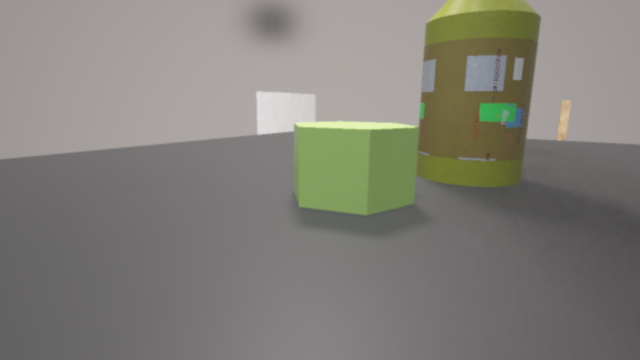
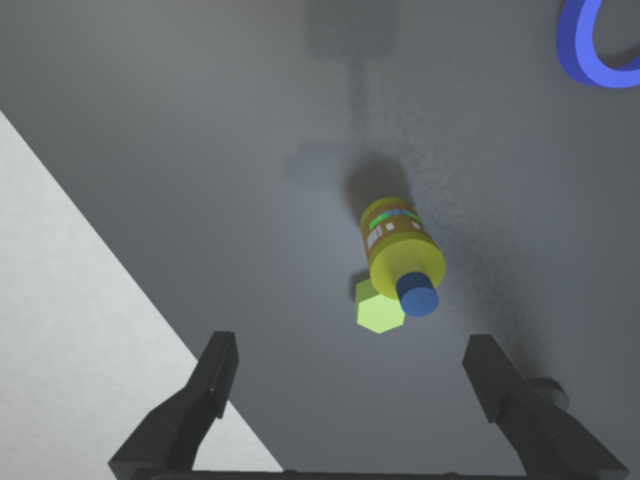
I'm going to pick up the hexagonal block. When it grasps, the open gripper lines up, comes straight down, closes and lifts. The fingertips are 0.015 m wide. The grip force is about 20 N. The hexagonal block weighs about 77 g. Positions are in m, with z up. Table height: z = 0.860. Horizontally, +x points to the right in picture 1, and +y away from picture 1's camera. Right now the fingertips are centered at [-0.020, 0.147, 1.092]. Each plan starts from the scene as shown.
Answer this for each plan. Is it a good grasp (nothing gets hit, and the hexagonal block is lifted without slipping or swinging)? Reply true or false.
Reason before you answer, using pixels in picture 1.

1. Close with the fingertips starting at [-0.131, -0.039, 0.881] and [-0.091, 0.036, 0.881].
Open fingertips: [303, 170] and [380, 147]
Their height above the table: 0.021 m
Way in: clear.
The fingers overlap it by 0.014 m from their tips.
Width at the pads: 0.053 m
Once gripped, the pads press on it head-on.
Weight: about 77 g
Center of mass: [351, 161], 0.001 m horizontally from the middle of where it's gripped
The pads can hold that.
Answer: true

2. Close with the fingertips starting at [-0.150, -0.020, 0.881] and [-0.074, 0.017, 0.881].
Open fingertips: [259, 161] and [419, 152]
Their height above the table: 0.021 m
Way in: clear.
The fingers overlap it by 0.014 m from their tips.
Width at the pads: 0.057 m
Once gripped, the pads press on it about 10° from head-on.
Weight: about 77 g
Center of mass: [351, 161], 0.004 m horizontally from the middle of where it's gripped
The pads can hold that.
Answer: true
